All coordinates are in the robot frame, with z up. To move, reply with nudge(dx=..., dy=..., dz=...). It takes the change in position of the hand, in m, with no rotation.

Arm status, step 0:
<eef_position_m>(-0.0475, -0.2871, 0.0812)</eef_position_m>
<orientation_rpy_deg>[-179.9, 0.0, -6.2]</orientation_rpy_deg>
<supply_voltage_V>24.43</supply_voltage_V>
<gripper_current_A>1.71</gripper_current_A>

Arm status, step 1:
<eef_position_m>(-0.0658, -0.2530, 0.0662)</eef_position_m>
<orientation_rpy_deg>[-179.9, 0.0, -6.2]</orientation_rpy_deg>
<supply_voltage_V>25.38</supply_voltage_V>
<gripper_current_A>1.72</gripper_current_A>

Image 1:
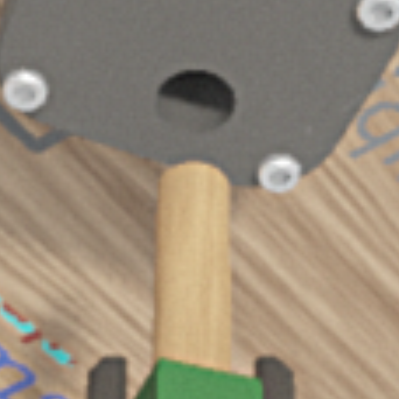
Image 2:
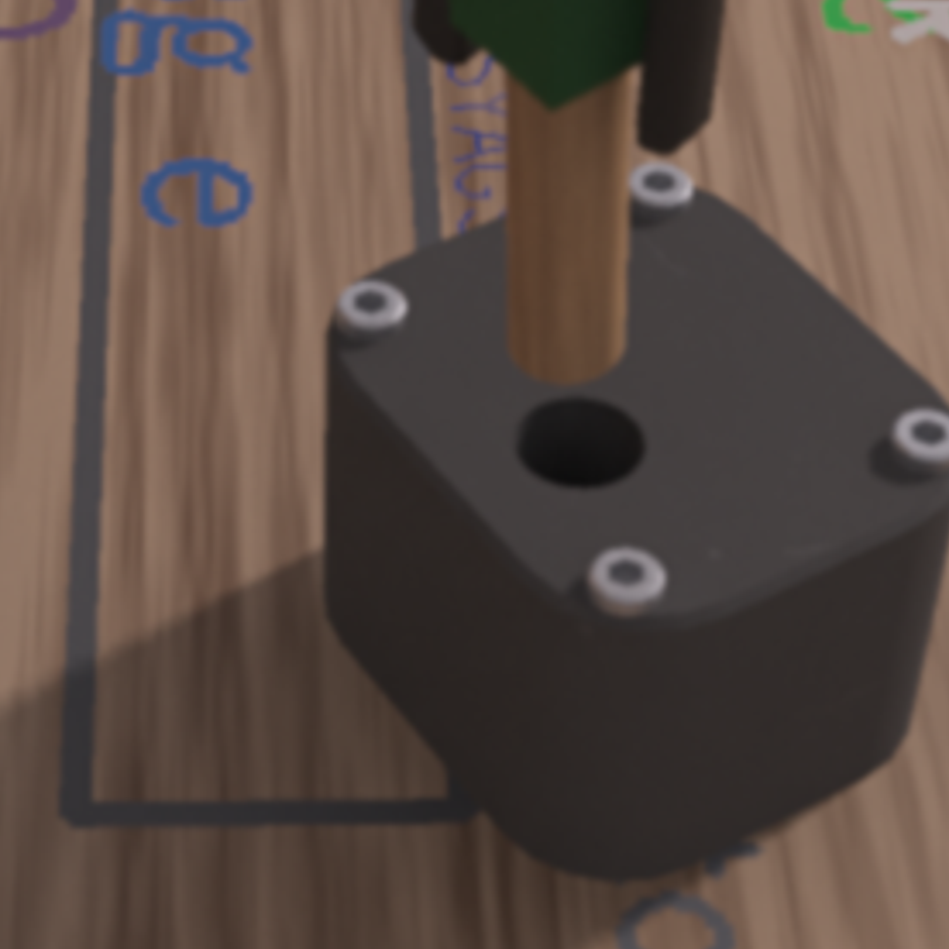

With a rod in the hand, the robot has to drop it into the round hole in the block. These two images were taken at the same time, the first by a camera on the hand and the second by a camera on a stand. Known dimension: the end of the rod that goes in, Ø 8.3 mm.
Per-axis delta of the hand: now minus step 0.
(-0.0183, 0.0341, -0.0150)

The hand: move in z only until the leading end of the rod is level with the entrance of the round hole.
nudge(dx=0.0000, dy=0.0000, dz=-0.0123)

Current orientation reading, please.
[-179.9, 0.0, -6.2]
